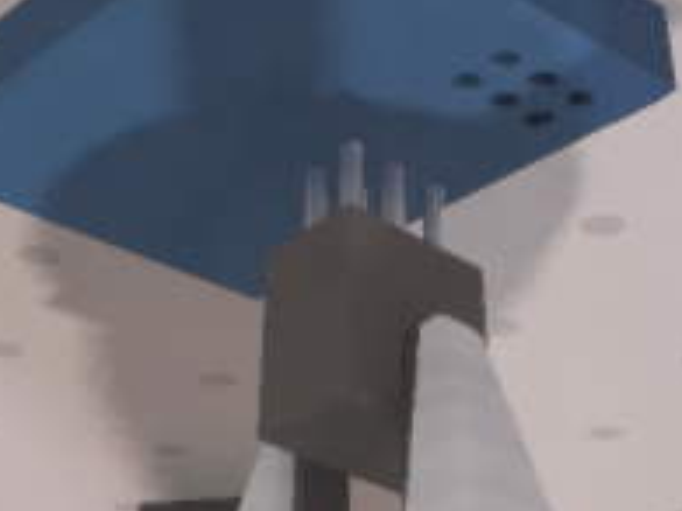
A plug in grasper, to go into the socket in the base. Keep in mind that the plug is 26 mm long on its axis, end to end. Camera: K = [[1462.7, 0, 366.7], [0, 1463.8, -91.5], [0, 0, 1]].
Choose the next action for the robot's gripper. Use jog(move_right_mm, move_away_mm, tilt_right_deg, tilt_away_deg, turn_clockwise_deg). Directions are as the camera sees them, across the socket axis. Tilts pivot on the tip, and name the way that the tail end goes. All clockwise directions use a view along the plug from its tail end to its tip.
jog(14.4, -2.1, -1, 5, 0)
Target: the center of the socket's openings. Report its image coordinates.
[522, 91]
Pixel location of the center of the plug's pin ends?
[374, 180]
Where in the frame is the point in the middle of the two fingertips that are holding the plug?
[377, 362]
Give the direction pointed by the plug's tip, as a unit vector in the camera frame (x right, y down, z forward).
[0.00, -0.71, 0.70]
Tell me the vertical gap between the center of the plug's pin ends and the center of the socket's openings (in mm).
8.1 mm
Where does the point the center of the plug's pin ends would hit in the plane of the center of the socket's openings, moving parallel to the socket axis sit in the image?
[374, 107]
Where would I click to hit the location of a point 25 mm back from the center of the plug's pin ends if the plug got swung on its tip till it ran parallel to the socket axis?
[372, 447]
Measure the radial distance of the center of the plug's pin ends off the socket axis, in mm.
14.5 mm
